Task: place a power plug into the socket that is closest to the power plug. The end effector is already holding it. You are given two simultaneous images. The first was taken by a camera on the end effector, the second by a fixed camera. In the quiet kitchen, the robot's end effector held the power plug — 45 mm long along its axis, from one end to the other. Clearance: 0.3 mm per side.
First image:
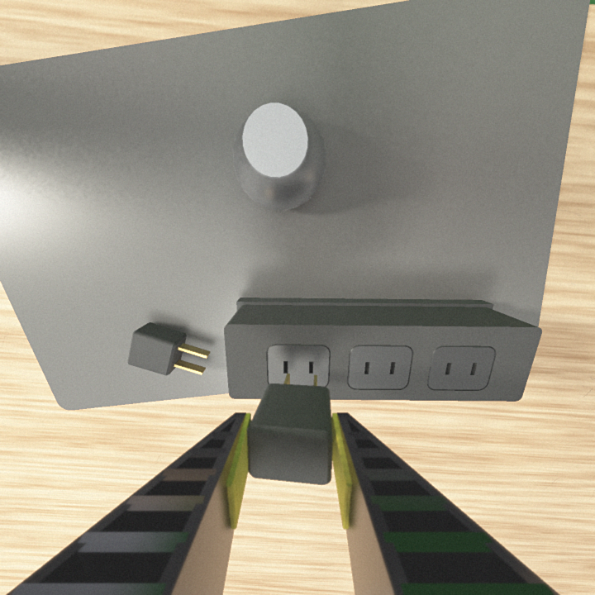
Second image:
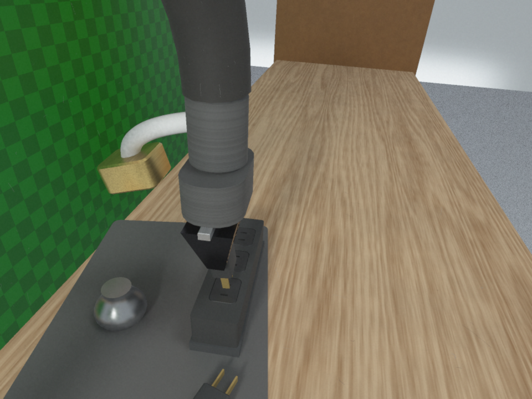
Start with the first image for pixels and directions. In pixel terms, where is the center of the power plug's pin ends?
x=302, y=380
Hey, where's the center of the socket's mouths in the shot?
x=298, y=367
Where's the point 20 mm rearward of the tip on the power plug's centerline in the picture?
x=297, y=405
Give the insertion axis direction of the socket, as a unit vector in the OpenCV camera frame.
[0.00, -0.26, 0.96]
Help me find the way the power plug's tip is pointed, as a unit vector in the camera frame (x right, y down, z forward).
[0.11, -0.15, 0.98]
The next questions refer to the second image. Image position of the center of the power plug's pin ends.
x=227, y=282
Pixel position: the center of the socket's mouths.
x=225, y=289
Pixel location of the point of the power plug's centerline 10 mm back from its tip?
x=226, y=274
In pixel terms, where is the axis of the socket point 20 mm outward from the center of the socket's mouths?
x=225, y=273
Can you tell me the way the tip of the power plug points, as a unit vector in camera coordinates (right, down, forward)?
[0.08, 0.80, 0.60]
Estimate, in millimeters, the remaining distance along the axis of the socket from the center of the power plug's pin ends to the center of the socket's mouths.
7.7 mm
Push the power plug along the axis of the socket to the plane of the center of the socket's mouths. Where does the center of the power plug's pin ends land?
x=228, y=288
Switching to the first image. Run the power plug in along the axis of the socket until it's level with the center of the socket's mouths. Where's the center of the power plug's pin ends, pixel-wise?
x=301, y=370
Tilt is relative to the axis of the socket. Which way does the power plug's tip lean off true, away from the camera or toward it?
Away
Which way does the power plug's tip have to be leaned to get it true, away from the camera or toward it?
Toward
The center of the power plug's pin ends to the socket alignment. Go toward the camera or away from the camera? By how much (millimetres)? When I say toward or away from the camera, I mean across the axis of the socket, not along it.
Toward, 1.9 mm
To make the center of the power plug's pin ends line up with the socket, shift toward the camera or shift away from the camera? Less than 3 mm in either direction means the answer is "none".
none
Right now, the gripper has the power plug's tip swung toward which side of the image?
Right
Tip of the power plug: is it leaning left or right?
Right.
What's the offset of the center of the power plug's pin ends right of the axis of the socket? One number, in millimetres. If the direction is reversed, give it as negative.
+1.7
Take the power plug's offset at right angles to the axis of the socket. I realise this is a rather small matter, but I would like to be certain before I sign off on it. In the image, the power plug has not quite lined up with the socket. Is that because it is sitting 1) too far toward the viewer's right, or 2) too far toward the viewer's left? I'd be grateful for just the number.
1
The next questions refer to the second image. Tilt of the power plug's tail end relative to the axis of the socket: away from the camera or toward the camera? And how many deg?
Toward, 4°
